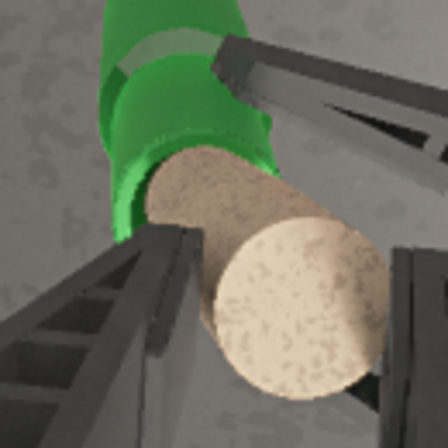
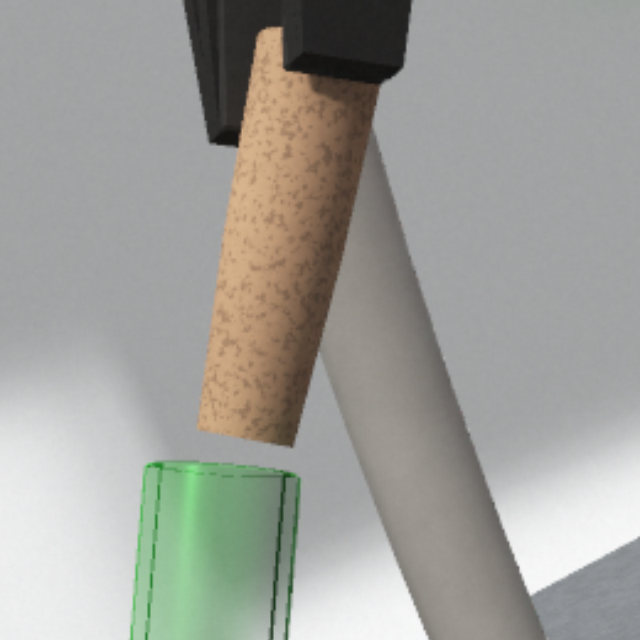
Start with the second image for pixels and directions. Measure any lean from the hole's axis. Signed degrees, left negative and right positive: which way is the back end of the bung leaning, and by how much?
+6°
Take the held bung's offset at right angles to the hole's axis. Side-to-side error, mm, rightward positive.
2.0 mm
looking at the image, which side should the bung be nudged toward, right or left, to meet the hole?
left
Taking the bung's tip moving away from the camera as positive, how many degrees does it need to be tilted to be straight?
-6°
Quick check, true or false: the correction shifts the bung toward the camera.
True
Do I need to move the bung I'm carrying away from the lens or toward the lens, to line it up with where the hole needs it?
I need to move it toward the lens.
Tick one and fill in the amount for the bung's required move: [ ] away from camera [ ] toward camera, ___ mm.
Toward camera, 1.0 mm
